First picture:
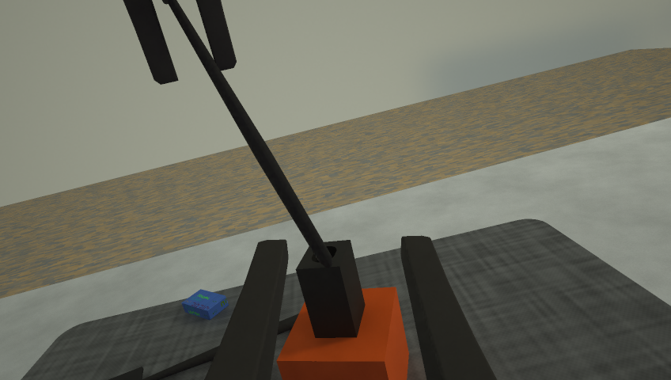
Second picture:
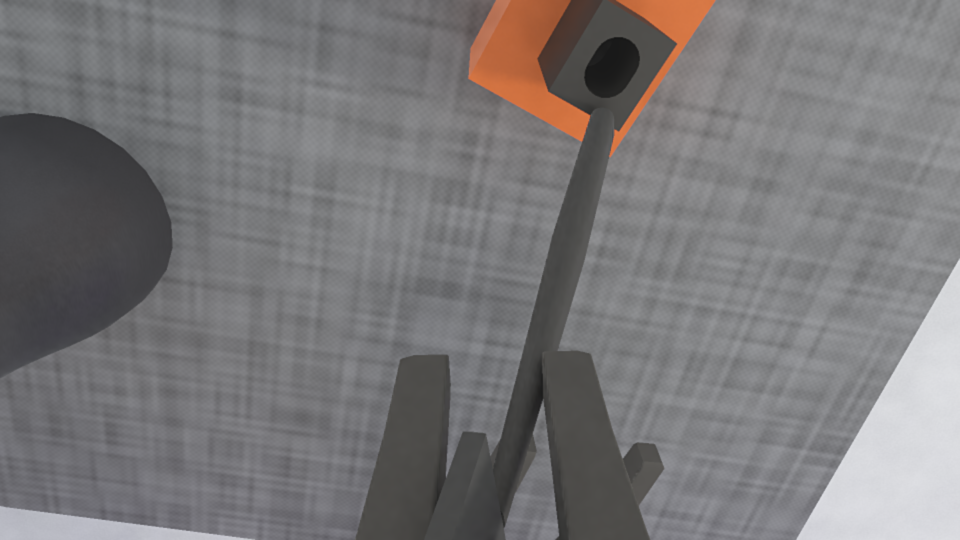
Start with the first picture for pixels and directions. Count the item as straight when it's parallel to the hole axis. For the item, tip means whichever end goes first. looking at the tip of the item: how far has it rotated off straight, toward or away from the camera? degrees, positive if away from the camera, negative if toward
+10°

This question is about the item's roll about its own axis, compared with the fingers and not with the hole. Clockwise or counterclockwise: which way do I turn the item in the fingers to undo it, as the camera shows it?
clockwise

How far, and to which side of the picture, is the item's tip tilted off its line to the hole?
13° to the right

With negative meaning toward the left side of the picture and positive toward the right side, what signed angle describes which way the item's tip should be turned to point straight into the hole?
-13°

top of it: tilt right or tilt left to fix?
right

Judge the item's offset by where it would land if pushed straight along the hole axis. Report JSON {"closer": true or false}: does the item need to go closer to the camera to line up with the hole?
{"closer": false}

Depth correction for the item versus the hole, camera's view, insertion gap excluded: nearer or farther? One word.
farther

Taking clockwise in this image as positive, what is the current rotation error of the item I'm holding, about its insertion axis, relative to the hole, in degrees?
-36°
